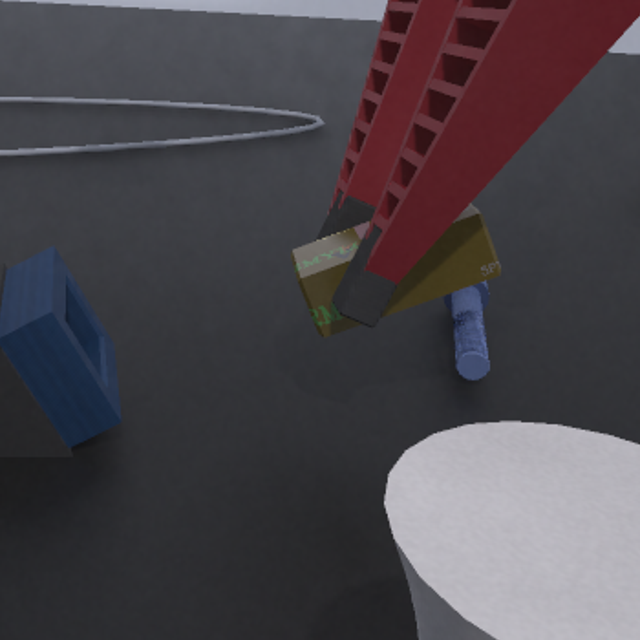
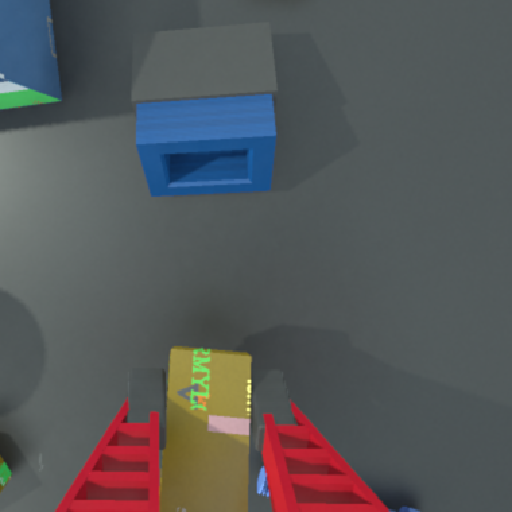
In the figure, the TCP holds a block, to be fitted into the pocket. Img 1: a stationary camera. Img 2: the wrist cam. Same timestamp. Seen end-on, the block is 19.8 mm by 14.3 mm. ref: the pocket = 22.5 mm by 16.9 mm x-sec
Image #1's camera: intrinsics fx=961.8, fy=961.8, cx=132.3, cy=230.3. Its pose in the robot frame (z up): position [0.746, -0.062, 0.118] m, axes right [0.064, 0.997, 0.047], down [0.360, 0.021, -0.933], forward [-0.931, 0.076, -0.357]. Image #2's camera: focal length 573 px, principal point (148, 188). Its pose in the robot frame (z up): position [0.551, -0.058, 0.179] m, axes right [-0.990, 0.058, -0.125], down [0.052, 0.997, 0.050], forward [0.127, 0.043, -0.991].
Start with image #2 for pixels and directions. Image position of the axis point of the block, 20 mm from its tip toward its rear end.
(204, 435)

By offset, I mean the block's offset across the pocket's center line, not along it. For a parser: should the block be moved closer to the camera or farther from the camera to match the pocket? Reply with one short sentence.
It should be moved closer to the camera.

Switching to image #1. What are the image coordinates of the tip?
(303, 293)

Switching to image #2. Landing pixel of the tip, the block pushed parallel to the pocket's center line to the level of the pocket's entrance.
(203, 194)

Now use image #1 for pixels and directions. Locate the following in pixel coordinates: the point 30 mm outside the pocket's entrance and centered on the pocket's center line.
(206, 268)

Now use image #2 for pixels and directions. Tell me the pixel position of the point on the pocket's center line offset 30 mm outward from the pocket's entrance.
(211, 273)

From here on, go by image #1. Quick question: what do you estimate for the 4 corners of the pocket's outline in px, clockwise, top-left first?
(67, 278), (102, 335), (106, 383), (67, 322)

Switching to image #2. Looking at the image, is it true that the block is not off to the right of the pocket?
Yes

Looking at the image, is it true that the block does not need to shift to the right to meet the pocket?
No

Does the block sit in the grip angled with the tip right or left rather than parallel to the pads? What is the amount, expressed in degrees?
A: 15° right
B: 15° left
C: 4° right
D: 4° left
C

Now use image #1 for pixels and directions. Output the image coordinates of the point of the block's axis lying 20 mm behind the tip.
(391, 261)

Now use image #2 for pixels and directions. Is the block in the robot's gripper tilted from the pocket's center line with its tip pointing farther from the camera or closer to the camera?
closer

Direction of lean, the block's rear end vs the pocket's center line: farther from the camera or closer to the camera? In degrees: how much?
5° farther

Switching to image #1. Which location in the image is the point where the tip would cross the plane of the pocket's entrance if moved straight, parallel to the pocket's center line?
(118, 385)

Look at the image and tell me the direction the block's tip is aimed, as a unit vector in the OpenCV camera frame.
[-0.92, 0.36, 0.17]

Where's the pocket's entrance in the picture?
(86, 329)

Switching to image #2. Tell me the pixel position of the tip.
(208, 352)

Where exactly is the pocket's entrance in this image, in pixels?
(207, 169)

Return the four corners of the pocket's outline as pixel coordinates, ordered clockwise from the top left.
(163, 155), (249, 150), (248, 181), (170, 185)

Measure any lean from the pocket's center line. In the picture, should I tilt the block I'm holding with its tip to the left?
Yes

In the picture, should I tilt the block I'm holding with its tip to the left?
Yes

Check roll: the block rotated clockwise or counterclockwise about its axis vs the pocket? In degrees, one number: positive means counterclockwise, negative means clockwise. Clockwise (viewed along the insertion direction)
-8

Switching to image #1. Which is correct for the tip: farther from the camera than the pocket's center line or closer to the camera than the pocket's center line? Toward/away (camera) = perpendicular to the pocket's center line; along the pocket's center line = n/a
farther
